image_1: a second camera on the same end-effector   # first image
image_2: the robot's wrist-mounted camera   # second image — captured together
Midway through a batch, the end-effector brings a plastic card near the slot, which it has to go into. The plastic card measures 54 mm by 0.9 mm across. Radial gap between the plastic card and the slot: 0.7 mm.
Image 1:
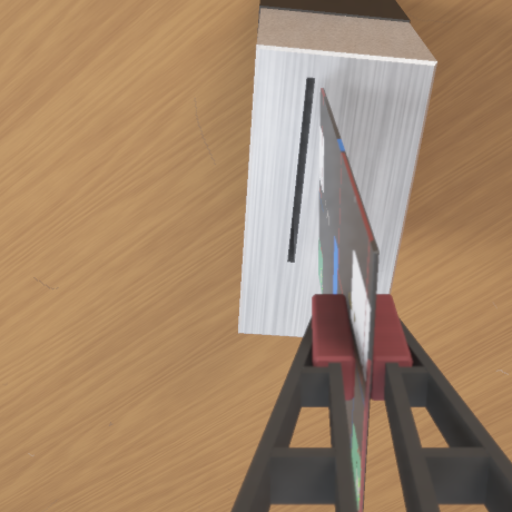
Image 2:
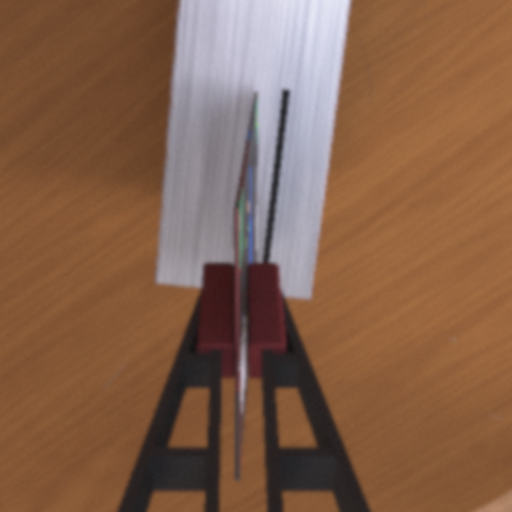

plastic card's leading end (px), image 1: (320,186)
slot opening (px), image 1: (300,176)
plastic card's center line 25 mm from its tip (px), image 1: (330,228)
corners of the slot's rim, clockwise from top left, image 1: (306,77), (315,78), (294,262), (287,261)
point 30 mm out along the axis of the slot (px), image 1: (303,229)
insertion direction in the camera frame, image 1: [-0.03, -0.52, 0.85]
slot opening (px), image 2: (275,184)
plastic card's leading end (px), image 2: (255,186)
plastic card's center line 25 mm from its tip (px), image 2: (251,220)
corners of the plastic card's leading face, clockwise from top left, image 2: (254,96), (258,96), (256,270), (253,270)
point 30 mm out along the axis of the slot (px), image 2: (277,221)
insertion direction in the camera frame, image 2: [0.03, -0.24, 0.97]
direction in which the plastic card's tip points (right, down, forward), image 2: [0.06, -0.27, 0.96]
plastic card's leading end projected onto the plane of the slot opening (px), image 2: (255,181)
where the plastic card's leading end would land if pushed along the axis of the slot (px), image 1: (319,179)
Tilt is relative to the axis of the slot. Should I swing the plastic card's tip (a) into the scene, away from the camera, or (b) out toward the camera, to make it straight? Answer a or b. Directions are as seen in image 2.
a
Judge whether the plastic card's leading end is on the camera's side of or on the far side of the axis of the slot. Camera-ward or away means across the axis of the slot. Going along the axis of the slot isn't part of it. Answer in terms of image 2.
camera's side
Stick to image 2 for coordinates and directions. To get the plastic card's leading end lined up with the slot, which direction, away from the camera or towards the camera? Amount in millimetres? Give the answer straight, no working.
1.2 mm away
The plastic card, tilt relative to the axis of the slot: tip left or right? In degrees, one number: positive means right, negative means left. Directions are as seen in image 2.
2
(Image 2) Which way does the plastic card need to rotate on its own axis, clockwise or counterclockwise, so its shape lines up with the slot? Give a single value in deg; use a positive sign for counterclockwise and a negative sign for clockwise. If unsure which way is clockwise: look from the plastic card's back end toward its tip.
-6
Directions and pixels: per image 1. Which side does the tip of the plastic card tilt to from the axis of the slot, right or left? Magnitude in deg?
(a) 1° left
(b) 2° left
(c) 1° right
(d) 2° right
b
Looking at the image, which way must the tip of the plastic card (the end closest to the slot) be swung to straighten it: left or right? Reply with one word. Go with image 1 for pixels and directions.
right
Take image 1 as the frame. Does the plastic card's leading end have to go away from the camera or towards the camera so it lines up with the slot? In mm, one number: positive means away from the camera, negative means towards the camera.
-1.4
